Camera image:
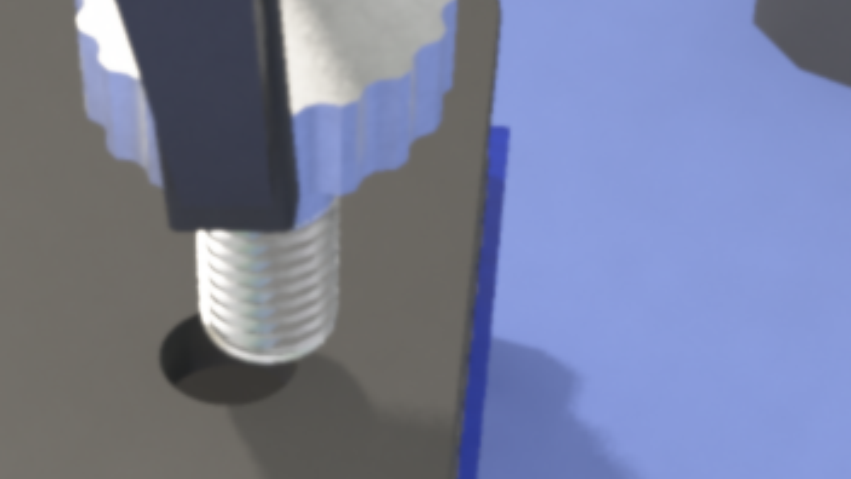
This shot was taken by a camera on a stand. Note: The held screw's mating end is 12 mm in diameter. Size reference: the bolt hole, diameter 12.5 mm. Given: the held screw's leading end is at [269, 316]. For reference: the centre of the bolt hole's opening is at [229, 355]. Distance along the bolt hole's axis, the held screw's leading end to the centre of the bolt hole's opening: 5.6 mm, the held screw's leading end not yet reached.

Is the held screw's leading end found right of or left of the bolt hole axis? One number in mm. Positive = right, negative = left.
3.6

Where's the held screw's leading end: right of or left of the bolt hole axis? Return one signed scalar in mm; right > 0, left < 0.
3.6

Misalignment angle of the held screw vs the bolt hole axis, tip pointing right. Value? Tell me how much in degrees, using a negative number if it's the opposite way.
0.8

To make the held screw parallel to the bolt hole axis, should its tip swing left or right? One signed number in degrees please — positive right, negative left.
-0.8

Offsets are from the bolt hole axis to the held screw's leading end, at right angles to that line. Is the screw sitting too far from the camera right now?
No

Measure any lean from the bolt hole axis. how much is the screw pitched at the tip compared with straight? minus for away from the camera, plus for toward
-4.9°

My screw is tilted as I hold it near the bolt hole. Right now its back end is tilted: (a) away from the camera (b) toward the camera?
b

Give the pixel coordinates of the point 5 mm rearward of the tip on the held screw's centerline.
[268, 277]

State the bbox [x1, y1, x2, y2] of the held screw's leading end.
[203, 267, 336, 366]

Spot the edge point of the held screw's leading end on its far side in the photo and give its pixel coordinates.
[268, 267]

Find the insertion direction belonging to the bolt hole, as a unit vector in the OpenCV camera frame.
[0.08, 0.70, 0.71]

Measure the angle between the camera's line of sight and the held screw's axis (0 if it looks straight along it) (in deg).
41.6

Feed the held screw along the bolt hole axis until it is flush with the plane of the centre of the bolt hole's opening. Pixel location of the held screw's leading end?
[269, 362]

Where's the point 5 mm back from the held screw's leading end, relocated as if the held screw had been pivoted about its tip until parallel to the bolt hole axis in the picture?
[269, 273]
